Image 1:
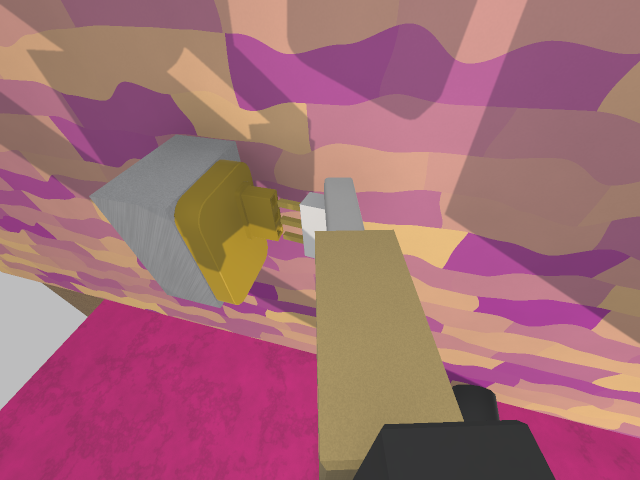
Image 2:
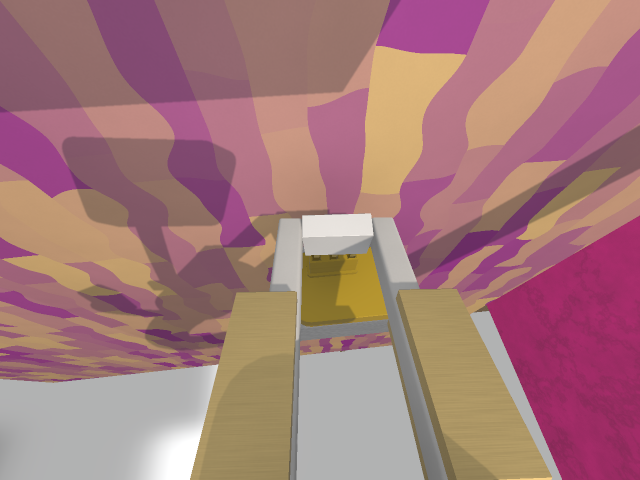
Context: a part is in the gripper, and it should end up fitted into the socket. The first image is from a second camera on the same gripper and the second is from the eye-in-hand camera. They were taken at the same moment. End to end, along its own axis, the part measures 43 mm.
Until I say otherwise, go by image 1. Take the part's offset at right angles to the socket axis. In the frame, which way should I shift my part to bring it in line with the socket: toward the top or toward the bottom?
top
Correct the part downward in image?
No
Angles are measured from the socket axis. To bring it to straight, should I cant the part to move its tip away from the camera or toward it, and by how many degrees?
Tip toward the camera, 7°
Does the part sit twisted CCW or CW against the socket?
It sits twisted 4° CW.
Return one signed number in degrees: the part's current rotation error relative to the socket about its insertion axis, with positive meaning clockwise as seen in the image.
4
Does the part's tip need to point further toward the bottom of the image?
Yes
